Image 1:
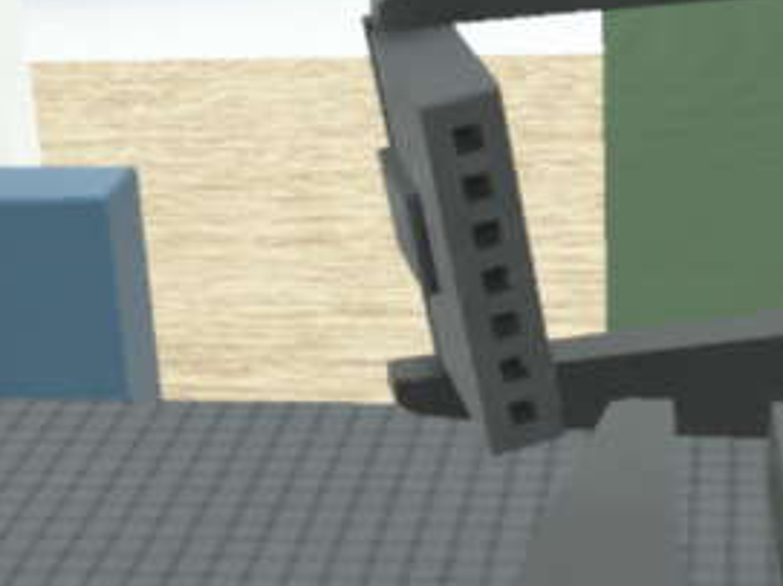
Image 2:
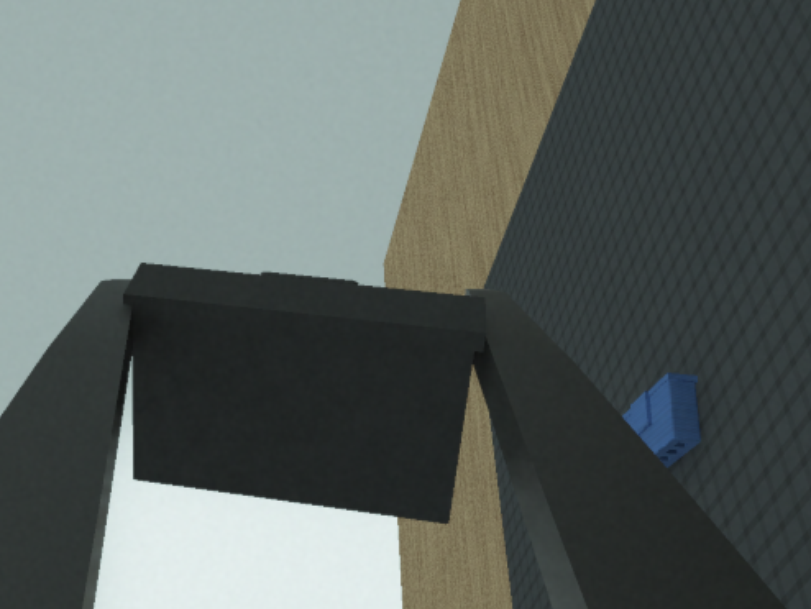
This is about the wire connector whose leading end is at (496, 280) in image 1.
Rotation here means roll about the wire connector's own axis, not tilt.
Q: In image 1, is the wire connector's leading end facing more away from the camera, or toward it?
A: Toward

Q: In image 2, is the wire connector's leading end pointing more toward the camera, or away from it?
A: Away

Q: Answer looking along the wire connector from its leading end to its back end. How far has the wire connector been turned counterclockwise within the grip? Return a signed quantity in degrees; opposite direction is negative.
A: 10
